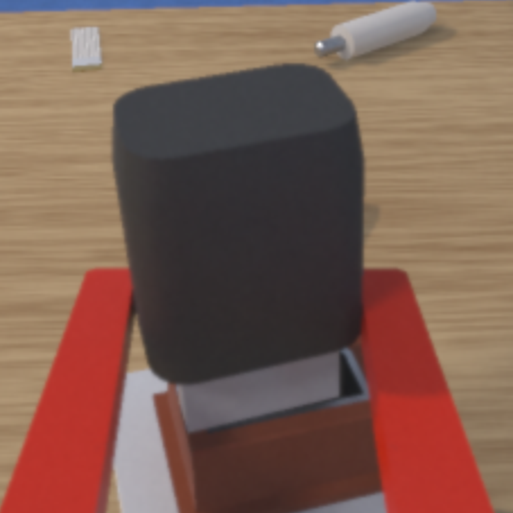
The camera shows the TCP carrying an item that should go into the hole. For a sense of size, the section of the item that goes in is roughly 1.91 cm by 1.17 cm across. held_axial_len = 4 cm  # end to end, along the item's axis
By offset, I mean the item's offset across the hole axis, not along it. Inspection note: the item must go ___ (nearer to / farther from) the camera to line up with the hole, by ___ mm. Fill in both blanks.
Farther from, 1.8 mm
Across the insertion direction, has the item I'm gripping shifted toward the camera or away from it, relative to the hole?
It has shifted toward the camera.
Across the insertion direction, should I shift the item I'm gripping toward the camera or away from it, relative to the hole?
I should shift it away from the camera.
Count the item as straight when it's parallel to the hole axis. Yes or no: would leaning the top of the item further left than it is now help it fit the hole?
no
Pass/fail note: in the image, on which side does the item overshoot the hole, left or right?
Left
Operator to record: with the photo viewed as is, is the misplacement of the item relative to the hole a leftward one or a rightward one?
Leftward
